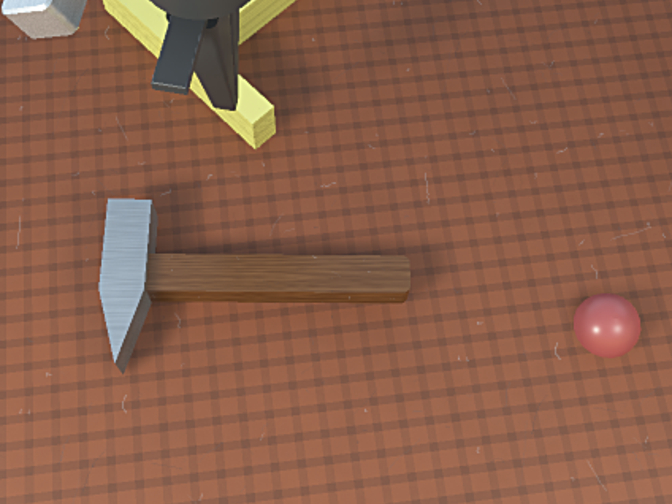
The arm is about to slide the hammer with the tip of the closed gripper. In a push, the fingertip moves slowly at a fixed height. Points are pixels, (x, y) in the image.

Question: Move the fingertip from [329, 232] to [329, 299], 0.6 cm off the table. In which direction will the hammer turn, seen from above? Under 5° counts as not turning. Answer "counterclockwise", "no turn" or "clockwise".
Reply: clockwise
